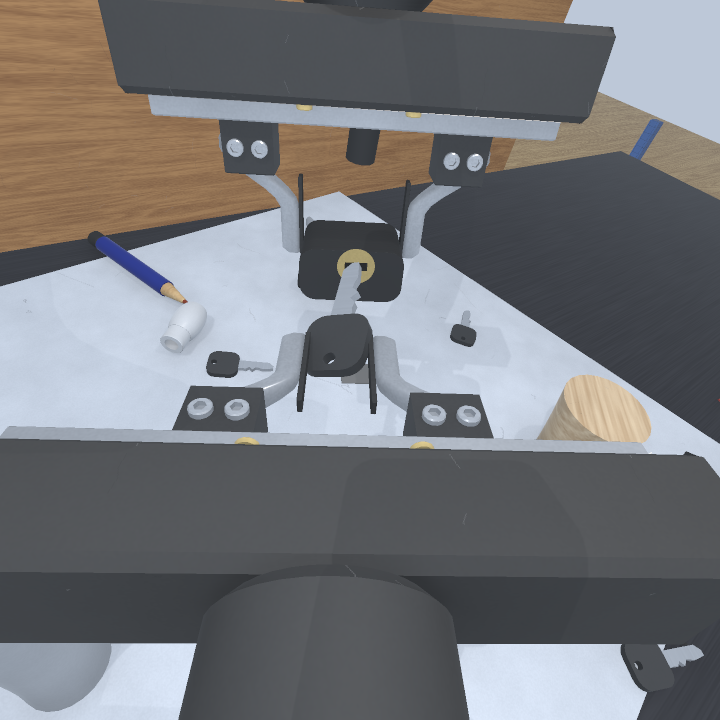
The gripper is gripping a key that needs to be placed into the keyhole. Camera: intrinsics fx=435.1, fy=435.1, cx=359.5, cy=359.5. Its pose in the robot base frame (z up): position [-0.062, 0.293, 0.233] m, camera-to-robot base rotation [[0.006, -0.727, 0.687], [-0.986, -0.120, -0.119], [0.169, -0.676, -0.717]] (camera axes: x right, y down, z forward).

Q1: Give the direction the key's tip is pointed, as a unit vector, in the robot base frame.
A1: [0.97, -0.15, 0.22]
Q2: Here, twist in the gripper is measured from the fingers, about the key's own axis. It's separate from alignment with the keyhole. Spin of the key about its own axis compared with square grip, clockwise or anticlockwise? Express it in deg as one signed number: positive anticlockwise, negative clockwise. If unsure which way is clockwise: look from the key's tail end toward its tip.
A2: +23
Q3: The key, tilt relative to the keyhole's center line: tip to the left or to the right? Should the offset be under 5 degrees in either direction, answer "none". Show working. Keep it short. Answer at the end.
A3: Tip at (356, 265)
30 mm back along its center line: (338, 335)
If it were straight, that would be at (358, 313)
The difference has a component of 20.8 px to the left
At about 3.37 px/mm, that's 20.8 / 3.37 = 6.2 mm
Its tail end leans asin(6.2 / 30) = 12° that way, so its tip points to the right
Answer: Right
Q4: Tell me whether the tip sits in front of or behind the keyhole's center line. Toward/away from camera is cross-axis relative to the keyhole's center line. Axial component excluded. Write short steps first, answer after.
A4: Tip at (356, 265), keyhole at (355, 266)
Gap along the axis ≈ 7.7 mm
Pushed straight in, it lands at (356, 255)
Its miss has a component of 11.3 px toward the viewer
Scale that way ≈ 2.56 px/mm
Offset = 11.3 / 2.56 = 4.4 mm
Answer: In front
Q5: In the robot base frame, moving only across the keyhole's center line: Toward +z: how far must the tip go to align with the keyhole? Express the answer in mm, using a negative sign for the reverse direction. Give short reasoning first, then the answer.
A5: Move to the right ≈ -0.3 mm, along [0.02, -0.98, 0.18]
Move away from the viewer ≈ 4.4 mm, along [-0.13, -0.18, -0.97]
z: -0.3 × 0.18 + 4.4 × -0.97 = -4.3 mm
Answer: -4.3
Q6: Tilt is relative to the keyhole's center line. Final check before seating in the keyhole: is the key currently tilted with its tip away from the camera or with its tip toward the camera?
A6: It is tilted with its tip 18° toward the camera.
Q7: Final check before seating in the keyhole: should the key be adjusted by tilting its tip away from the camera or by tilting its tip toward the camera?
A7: It should be adjusted by tilting its tip 18° away from the camera.
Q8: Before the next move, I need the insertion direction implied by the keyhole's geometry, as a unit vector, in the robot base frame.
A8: [0.99, 0.00, -0.13]
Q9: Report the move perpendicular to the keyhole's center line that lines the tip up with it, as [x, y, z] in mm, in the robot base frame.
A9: [-0.6, -0.5, -4.4]
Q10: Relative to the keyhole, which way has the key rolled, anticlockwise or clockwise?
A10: Anticlockwise
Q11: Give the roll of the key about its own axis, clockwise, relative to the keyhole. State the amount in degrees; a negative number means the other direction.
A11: -21
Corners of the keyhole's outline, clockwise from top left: (344, 262), (367, 263), (366, 271), (344, 270)
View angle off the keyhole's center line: 27 degrees
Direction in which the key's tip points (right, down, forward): [0.19, -0.83, 0.53]
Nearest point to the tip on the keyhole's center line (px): (356, 276)
